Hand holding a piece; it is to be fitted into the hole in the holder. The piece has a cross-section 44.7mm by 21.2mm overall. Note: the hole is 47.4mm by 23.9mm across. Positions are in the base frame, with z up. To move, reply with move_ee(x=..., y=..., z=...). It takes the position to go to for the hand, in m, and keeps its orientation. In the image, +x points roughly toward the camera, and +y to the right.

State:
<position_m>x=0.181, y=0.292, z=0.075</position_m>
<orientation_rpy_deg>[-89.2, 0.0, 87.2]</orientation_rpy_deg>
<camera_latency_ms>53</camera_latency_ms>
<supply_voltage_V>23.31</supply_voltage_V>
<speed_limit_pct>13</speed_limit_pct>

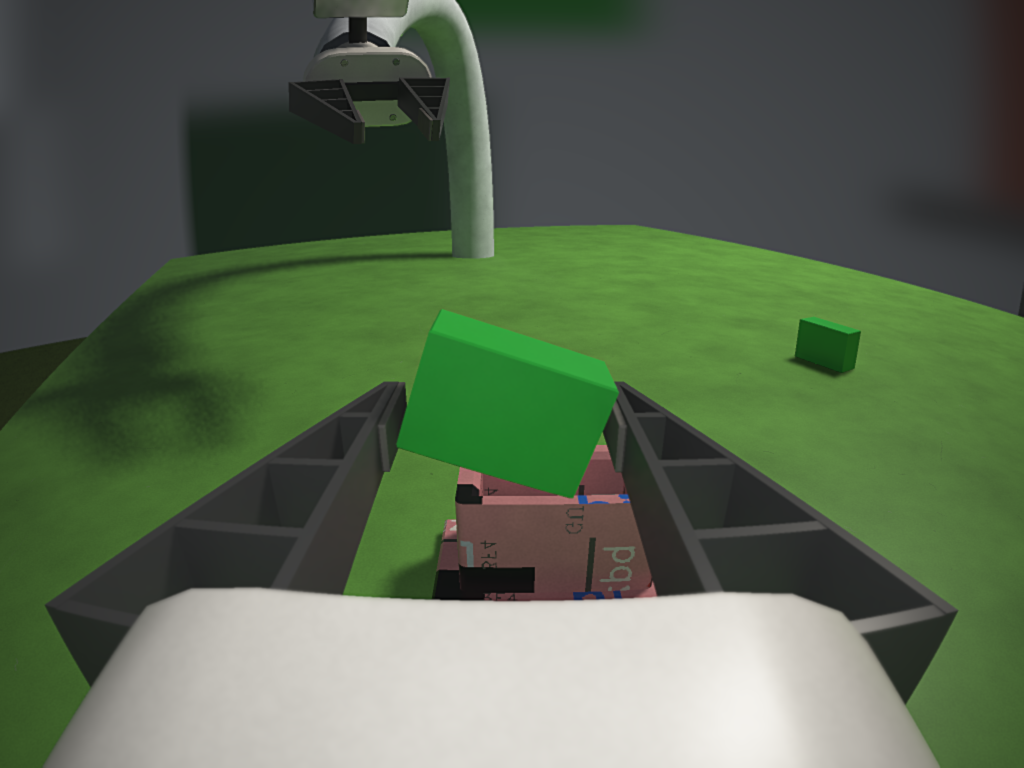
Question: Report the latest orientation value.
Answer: [-89.2, 0.0, 87.2]

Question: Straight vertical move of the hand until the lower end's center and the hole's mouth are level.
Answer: move_ee(x=0.181, y=0.292, z=0.056)
